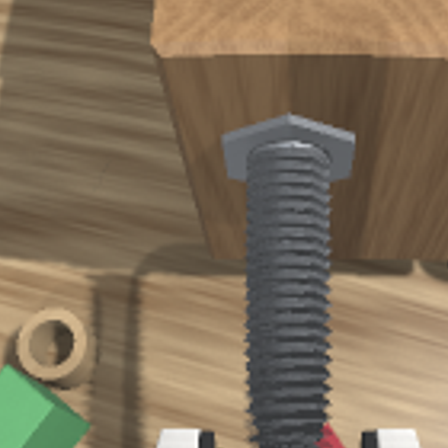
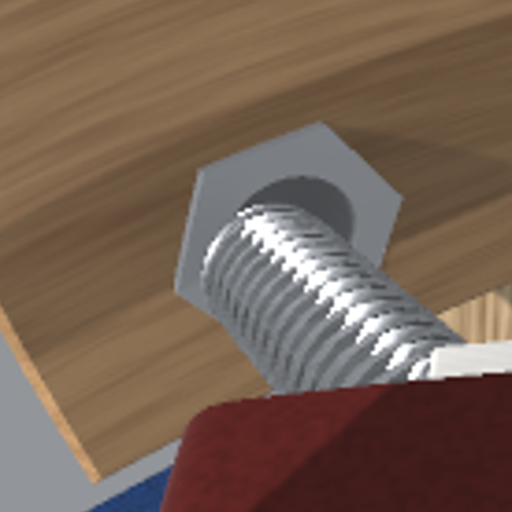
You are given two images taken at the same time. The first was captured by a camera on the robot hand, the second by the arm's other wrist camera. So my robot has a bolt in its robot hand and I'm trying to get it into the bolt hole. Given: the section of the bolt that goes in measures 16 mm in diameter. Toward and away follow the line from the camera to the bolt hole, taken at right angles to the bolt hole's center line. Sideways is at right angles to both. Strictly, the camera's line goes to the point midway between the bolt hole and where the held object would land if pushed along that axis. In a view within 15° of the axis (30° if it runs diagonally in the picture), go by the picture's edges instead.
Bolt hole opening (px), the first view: [288, 160]
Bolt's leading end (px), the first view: [287, 157]
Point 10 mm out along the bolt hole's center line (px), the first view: [289, 206]
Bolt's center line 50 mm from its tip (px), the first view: [287, 422]
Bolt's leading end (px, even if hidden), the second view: [263, 264]
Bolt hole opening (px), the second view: [292, 242]
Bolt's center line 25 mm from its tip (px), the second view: [365, 368]
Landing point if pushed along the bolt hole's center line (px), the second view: [259, 258]
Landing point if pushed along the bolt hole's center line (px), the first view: [287, 150]

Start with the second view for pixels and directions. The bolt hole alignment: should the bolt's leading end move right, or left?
Right

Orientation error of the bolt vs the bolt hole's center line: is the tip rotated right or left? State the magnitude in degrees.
Left, 4 degrees

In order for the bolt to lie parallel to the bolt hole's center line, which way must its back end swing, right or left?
Left
